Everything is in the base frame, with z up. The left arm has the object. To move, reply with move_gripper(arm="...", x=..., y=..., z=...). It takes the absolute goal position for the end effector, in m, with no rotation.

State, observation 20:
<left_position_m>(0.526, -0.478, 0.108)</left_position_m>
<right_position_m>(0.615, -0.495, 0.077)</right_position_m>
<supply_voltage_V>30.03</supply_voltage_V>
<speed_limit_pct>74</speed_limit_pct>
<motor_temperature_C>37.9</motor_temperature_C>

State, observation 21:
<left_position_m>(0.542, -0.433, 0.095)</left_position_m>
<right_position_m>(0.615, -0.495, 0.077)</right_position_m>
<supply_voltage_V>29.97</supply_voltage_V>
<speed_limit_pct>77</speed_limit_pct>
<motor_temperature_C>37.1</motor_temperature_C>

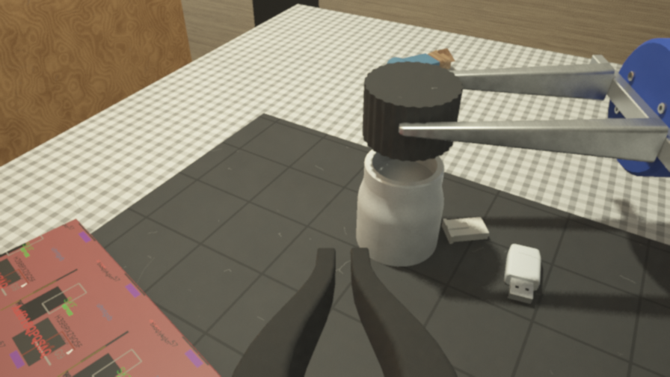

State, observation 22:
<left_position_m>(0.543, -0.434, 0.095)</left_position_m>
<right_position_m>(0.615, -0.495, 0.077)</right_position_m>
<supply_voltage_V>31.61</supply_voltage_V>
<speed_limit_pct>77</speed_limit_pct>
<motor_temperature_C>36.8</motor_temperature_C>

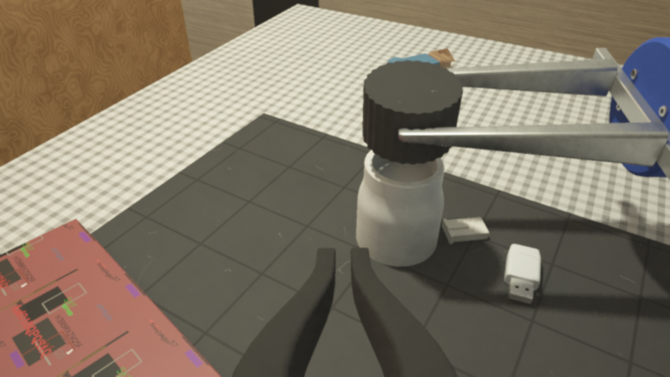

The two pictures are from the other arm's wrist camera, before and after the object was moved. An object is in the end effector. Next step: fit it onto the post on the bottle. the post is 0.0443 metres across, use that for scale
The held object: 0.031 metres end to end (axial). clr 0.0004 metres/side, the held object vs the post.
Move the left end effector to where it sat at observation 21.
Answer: move_gripper(arm="left", x=0.542, y=-0.433, z=0.095)

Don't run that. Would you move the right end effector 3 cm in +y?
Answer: move_gripper(arm="right", x=0.615, y=-0.465, z=0.077)
